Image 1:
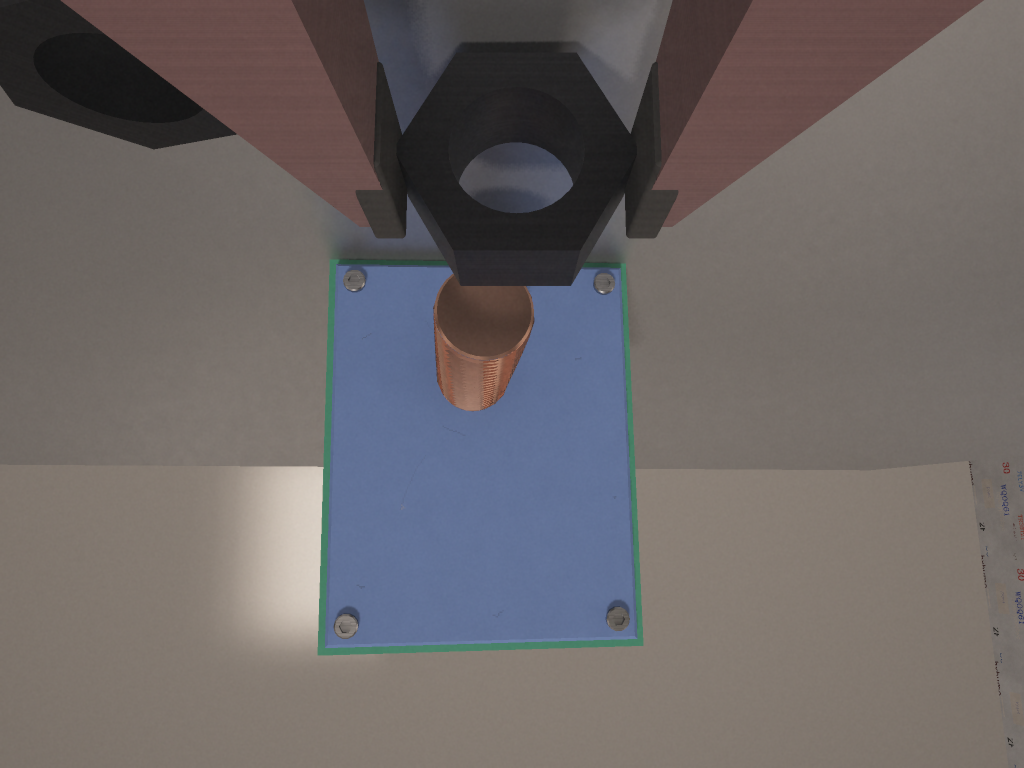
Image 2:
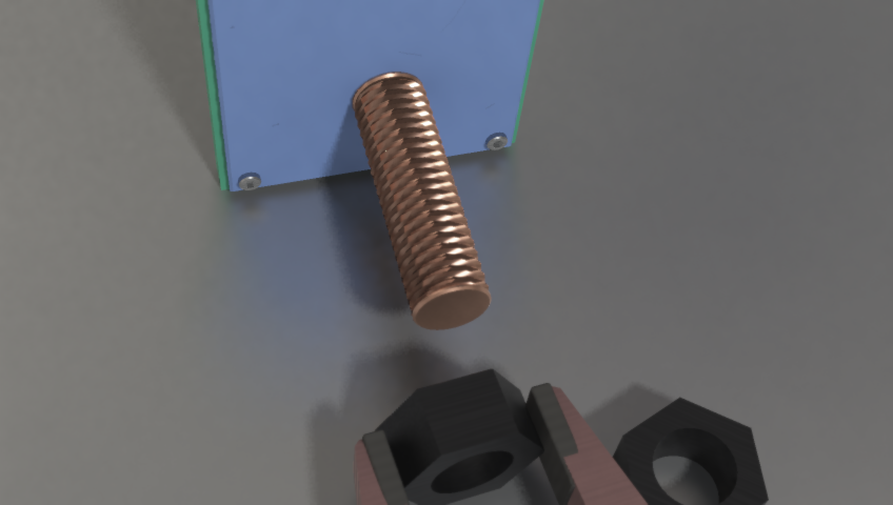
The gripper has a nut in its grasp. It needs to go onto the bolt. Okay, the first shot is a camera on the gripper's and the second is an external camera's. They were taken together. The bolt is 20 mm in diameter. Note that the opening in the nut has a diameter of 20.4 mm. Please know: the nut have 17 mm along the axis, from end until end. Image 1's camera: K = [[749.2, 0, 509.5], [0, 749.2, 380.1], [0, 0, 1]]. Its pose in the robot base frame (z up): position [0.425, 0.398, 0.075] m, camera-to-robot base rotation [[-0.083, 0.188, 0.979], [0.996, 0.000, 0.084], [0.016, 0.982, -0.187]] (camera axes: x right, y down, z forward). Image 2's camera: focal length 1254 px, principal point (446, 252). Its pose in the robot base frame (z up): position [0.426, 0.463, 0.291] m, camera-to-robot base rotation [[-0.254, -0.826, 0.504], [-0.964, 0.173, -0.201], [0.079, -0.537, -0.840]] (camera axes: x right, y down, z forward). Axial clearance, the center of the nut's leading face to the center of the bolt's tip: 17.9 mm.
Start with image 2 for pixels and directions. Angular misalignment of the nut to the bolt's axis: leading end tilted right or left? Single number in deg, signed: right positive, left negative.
-5
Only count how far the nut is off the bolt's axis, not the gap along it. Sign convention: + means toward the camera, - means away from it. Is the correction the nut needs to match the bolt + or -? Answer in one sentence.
The correction is +.
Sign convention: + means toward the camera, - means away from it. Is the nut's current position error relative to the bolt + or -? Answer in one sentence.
The error is -.
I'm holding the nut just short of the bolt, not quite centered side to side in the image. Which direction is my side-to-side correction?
Rightward.
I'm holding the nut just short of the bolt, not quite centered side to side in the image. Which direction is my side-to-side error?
Leftward.
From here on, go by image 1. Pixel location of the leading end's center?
(515, 197)
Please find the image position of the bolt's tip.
(484, 310)
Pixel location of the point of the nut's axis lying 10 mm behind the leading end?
(516, 170)
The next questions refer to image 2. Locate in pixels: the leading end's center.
(448, 409)
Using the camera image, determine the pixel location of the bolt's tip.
(452, 310)
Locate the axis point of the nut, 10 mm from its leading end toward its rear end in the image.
(462, 446)
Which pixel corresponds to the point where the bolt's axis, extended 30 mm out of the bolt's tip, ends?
(487, 423)
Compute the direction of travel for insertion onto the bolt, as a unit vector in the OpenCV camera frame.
[-0.25, -0.83, 0.50]
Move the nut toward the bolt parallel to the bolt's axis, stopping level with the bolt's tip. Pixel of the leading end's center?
(429, 344)
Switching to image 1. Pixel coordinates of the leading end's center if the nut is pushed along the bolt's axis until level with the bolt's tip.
(507, 236)
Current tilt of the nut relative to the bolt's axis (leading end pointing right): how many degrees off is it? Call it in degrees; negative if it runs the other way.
5
